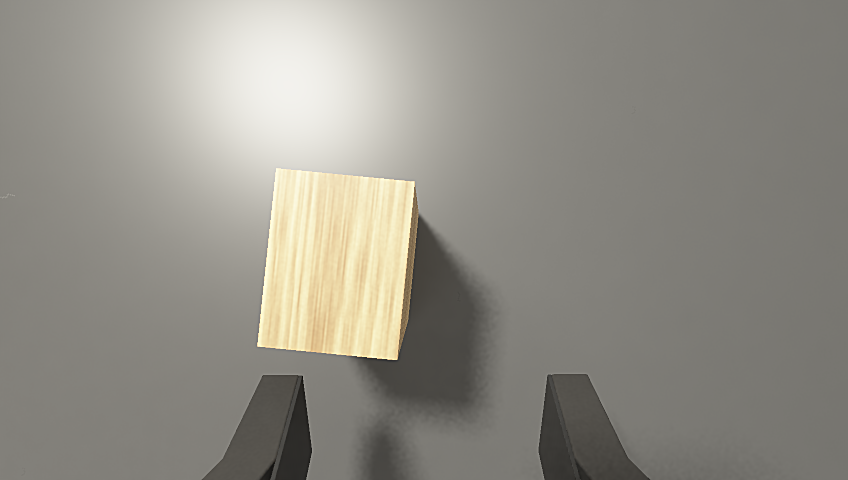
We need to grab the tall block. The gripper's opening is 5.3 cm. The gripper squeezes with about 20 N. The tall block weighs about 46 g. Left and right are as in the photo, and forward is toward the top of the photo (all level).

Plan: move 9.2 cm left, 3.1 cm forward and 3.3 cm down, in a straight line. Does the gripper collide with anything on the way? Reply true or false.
true
